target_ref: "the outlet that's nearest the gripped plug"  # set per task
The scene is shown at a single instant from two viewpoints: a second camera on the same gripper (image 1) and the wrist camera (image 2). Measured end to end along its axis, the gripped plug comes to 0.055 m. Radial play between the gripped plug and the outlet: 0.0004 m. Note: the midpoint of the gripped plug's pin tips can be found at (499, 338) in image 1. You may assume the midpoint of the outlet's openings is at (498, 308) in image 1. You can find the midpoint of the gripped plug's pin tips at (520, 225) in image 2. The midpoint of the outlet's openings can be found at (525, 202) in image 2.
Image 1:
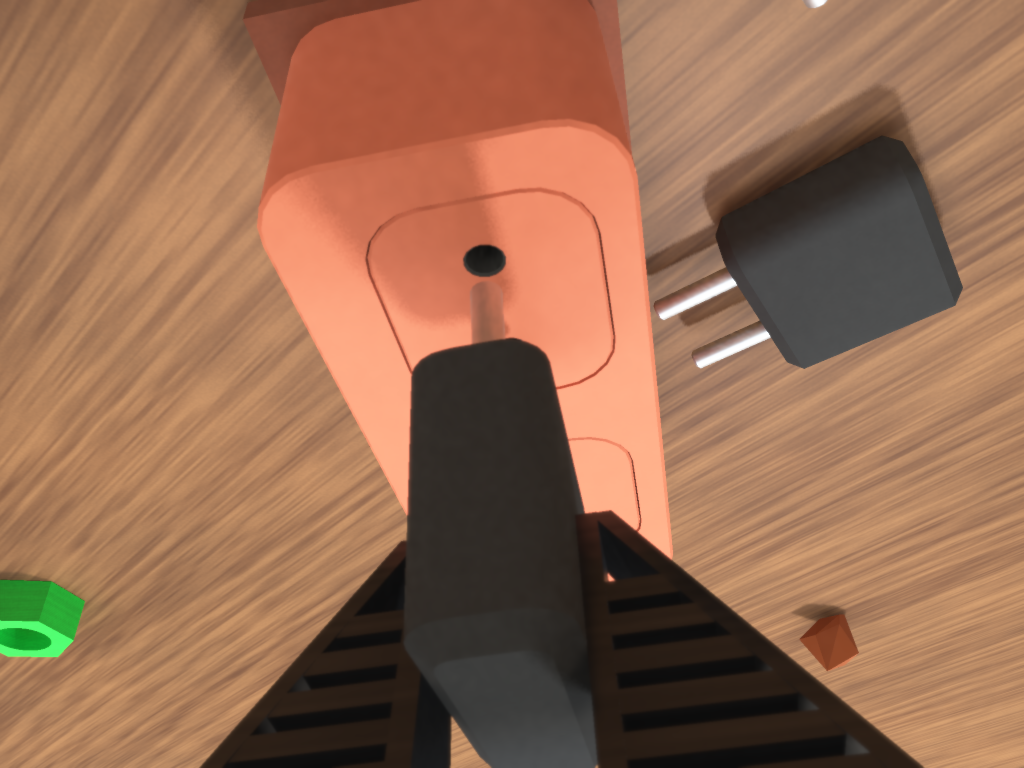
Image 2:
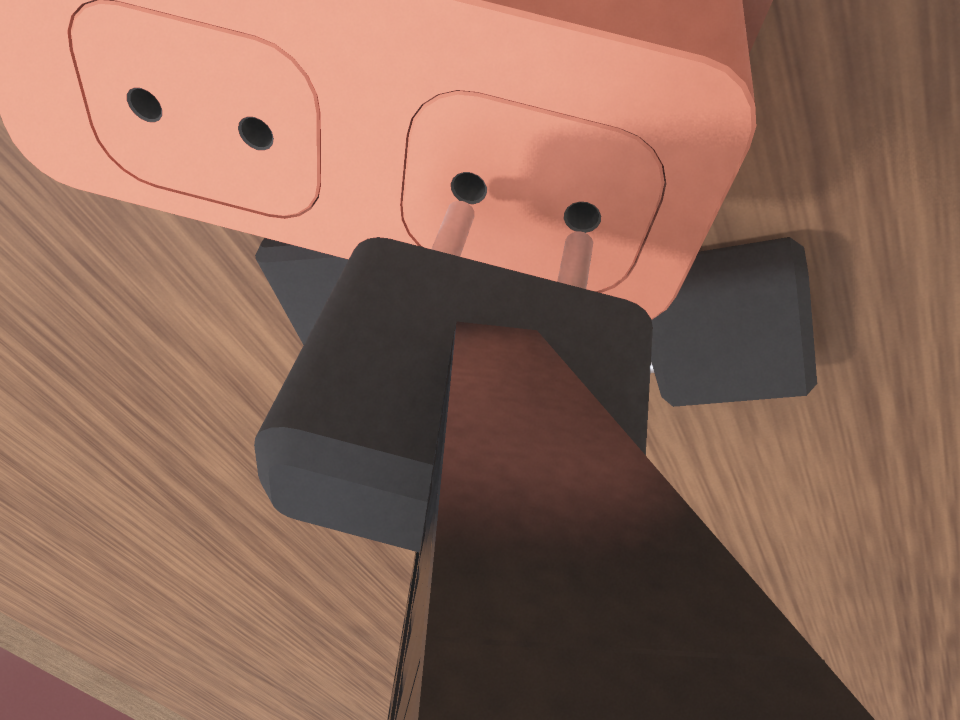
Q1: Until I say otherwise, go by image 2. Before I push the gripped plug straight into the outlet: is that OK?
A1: Yes. It's lined up and straight, so guide it straight in.
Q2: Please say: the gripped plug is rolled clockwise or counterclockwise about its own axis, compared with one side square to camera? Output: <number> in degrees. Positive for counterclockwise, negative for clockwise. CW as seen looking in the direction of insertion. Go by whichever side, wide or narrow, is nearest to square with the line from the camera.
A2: 1
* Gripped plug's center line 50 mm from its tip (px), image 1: (521, 680)
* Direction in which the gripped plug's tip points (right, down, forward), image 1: [-0.05, -0.76, 0.65]
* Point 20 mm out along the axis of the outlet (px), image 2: (503, 281)
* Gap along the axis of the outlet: 6.3 mm
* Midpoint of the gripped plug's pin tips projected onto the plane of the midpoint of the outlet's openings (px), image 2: (526, 203)
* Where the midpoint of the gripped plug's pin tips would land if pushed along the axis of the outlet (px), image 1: (497, 307)
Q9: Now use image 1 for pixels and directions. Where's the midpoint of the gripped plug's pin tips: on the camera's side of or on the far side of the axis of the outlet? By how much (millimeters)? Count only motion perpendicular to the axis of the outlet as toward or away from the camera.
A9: Camera's side, 0.2 mm
